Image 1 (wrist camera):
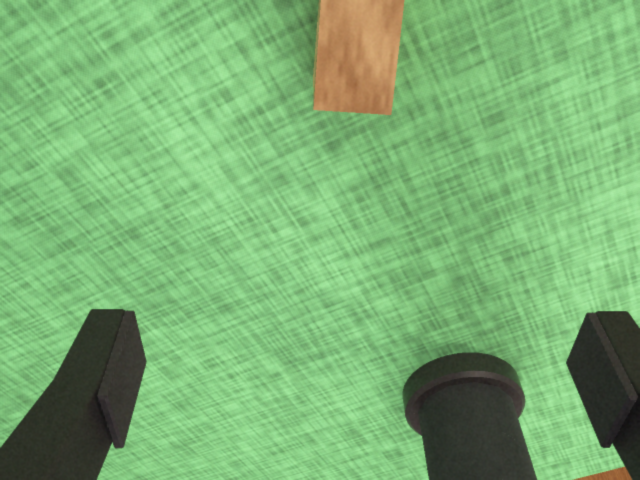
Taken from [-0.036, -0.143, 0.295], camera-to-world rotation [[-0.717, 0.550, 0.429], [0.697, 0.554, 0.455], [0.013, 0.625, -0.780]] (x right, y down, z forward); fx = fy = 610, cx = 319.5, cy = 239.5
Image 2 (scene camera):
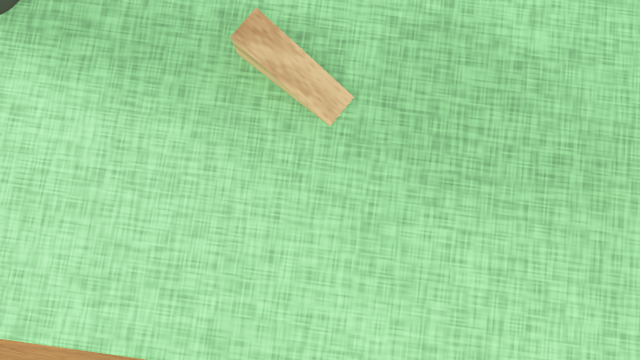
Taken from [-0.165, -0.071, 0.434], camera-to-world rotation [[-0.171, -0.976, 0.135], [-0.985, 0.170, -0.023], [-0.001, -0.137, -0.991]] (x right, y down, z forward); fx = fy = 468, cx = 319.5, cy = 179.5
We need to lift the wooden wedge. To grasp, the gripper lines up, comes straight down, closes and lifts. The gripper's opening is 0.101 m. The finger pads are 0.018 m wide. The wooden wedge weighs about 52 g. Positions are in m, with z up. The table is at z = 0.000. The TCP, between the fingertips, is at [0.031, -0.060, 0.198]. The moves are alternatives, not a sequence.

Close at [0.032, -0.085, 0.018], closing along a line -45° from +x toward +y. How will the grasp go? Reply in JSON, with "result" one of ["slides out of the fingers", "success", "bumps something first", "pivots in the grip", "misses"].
{"result": "success"}

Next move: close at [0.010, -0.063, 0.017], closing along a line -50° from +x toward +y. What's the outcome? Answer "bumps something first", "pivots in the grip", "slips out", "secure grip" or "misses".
secure grip

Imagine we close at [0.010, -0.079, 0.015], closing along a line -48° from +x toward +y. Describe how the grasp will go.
It's held firmly, and lifts cleanly.
